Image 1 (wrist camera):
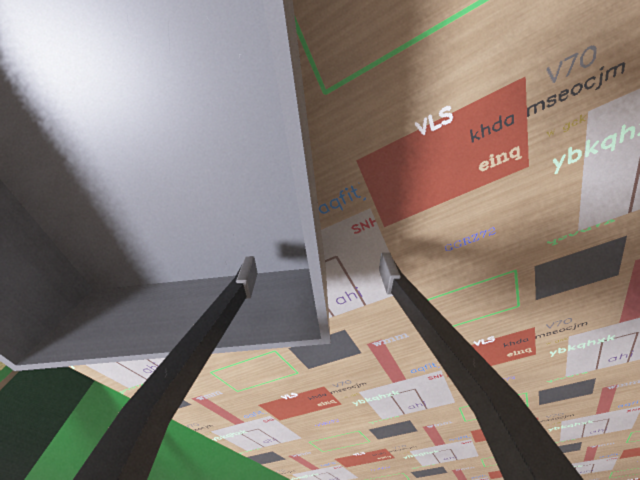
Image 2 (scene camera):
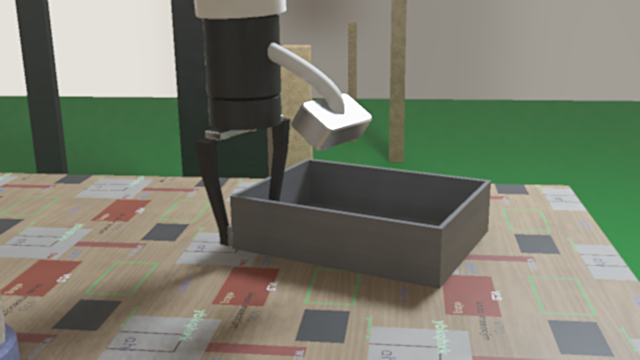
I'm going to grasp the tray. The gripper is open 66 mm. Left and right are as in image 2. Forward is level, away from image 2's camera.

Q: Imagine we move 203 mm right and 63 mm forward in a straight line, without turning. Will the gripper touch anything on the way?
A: Yes
